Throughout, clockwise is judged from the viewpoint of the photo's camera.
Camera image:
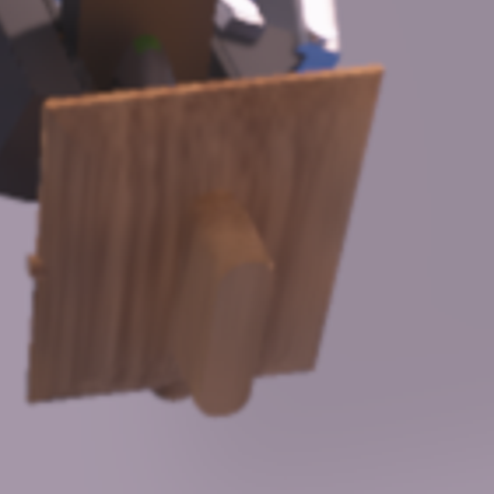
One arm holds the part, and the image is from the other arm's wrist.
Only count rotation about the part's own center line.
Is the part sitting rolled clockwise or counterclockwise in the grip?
Counterclockwise

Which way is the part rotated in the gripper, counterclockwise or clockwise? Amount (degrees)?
Counterclockwise, 24.2°
